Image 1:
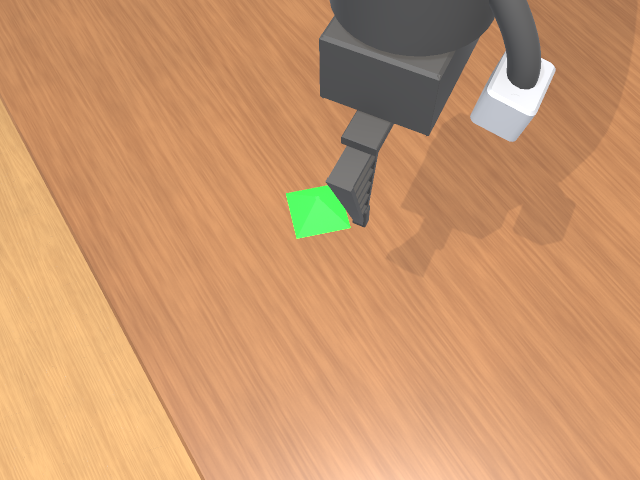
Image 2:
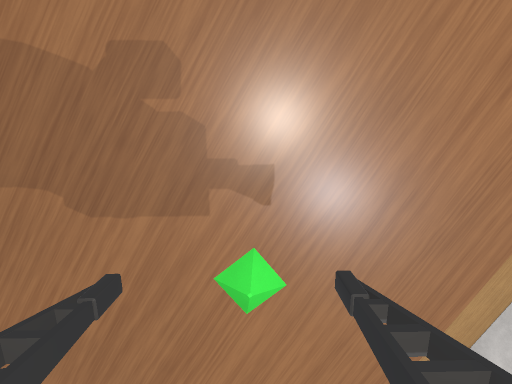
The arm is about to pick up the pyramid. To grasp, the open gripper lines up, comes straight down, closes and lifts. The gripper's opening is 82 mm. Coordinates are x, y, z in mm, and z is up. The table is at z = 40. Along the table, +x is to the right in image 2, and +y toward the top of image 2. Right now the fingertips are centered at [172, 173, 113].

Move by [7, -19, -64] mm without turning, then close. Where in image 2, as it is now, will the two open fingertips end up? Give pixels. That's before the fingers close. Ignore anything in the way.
[187, 253] and [311, 251]

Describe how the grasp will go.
The fingers miss it, and close on air.

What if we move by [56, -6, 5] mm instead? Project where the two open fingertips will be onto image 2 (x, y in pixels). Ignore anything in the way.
[268, 303] and [487, 300]
